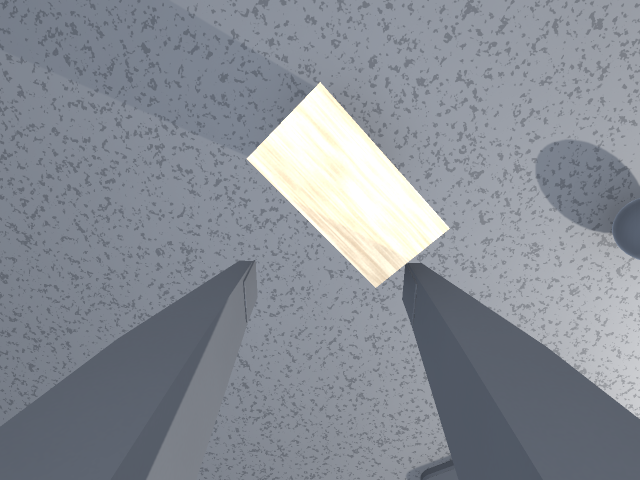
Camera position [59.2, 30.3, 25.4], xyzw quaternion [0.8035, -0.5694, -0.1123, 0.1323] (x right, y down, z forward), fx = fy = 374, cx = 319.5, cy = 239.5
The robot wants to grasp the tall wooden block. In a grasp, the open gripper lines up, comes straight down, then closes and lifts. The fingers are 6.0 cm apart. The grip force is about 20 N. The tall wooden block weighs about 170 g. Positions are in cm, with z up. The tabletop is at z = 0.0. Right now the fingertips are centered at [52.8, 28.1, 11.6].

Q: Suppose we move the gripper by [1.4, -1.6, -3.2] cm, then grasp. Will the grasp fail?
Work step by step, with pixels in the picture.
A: Open fingertips: [309, 235] and [434, 236]
Their height above the table: 8.4 cm
Way in: clear.
The fingers overlap it by 4.4 cm from their tips.
They meet a corner or a slope.
That's too steep for friction to hold.
Answer: Yes
